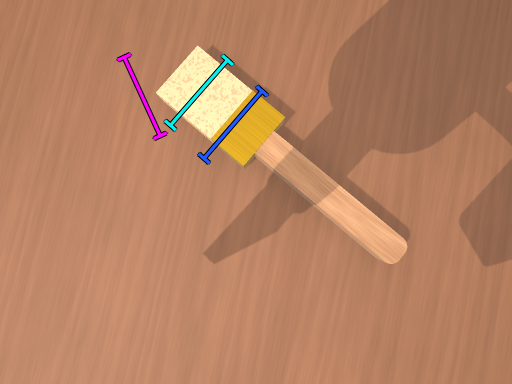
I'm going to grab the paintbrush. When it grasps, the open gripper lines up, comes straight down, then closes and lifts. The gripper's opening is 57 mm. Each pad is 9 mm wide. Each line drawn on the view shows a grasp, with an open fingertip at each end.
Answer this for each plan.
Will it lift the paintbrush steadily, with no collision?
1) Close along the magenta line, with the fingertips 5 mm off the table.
No
